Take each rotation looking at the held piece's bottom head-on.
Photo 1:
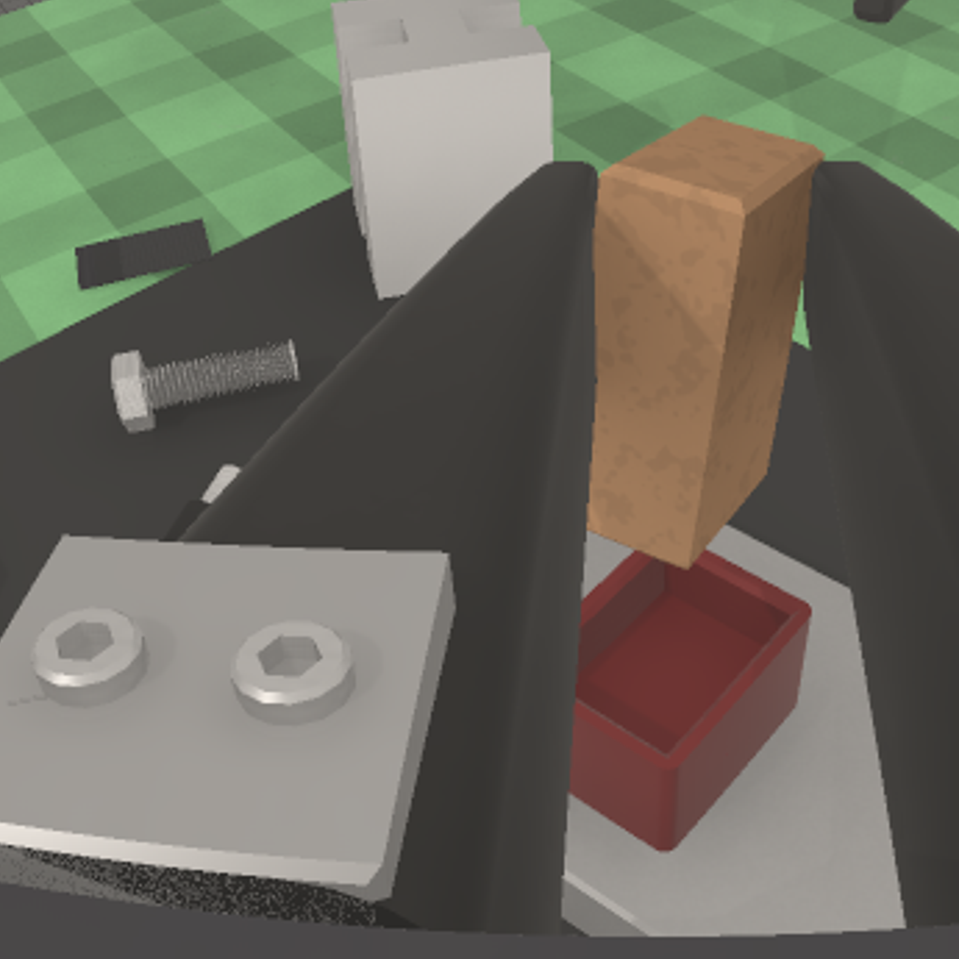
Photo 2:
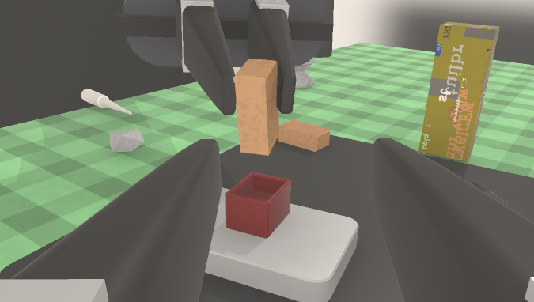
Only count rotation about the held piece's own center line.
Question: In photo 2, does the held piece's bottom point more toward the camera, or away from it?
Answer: Away

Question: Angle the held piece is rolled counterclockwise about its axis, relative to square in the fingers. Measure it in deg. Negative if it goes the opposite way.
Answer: 26.4

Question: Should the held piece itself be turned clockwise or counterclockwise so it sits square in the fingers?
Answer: Clockwise
